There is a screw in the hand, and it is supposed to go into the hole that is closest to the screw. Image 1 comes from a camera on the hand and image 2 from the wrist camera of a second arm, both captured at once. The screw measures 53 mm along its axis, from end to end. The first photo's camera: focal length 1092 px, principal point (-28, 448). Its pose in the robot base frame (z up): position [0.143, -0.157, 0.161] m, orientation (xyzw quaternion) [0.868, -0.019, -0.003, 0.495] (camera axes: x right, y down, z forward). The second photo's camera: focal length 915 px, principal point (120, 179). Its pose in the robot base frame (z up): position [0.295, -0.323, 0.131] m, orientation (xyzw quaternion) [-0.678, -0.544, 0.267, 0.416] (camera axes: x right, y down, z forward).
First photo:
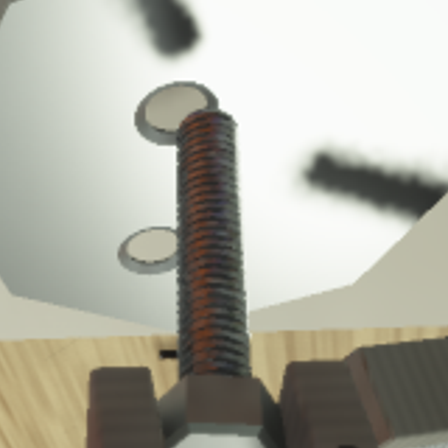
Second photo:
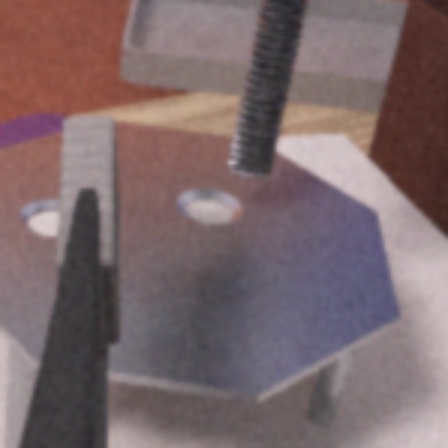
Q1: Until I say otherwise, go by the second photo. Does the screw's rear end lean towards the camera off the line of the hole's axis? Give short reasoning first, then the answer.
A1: If it were straight, the screw would be seen about 61° from end-on
It's seen about 69° from end-on
Its rear end leans 69 - 61 = 8° away from the camera, so its leading end points towards the camera
Answer: no
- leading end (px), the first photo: (207, 131)
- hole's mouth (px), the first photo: (176, 114)
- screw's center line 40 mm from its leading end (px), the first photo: (214, 370)
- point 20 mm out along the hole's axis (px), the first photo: (193, 225)
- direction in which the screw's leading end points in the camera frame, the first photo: [0.11, -0.81, 0.57]
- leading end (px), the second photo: (248, 169)
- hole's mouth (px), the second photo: (209, 206)
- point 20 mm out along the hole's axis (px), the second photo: (226, 105)
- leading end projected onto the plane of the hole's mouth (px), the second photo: (240, 211)
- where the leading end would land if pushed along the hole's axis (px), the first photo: (199, 85)
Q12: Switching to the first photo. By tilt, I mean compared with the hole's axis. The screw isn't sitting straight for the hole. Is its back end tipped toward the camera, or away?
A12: Toward
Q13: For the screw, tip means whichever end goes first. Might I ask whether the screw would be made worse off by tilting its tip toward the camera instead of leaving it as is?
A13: No
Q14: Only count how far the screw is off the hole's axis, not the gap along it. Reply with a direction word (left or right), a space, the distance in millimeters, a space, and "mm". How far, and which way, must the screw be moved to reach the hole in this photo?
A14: left 3.6 mm
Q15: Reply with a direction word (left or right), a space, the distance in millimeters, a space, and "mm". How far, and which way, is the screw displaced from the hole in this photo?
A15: right 3.6 mm
